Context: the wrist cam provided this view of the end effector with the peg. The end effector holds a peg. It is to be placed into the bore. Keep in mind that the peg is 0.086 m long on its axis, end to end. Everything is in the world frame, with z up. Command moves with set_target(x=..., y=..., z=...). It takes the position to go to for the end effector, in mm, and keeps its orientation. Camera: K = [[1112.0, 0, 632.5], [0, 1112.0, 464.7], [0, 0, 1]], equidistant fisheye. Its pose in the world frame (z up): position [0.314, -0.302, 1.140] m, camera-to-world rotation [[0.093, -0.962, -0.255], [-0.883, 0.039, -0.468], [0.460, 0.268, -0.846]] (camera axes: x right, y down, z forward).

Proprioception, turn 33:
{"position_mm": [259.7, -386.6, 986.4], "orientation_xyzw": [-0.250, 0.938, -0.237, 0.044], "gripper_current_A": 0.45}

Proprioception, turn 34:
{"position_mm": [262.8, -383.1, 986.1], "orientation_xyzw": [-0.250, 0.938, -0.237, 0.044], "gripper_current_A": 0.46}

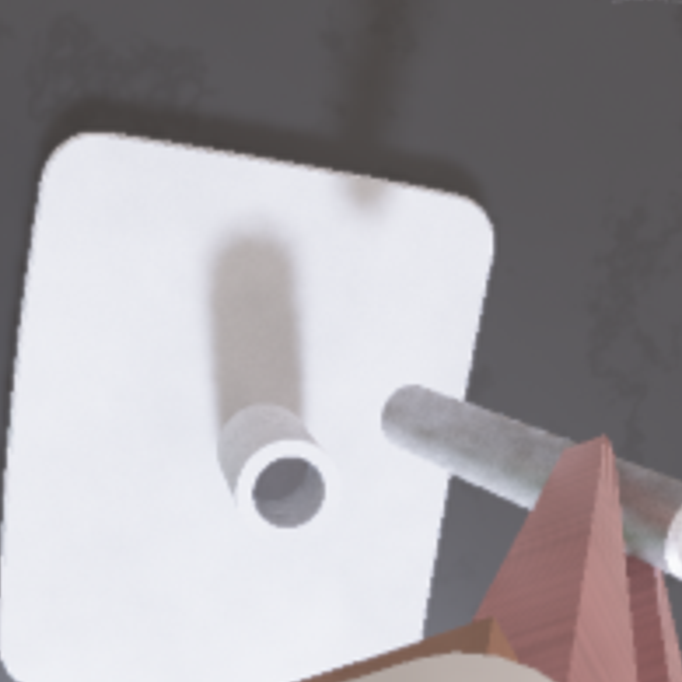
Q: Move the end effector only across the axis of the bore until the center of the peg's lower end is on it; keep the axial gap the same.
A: set_target(x=246.9, y=-359.0, z=986.1)
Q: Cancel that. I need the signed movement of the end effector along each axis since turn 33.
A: [3.1, 3.5, -0.3]
